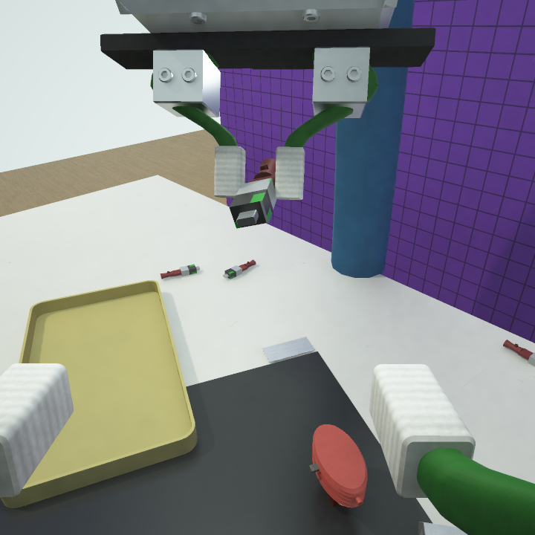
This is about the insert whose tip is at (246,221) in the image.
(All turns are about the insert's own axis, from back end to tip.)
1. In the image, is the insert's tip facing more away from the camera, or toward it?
Toward

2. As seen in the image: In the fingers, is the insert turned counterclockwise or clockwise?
Counterclockwise

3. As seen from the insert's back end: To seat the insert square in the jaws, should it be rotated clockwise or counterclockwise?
Counterclockwise
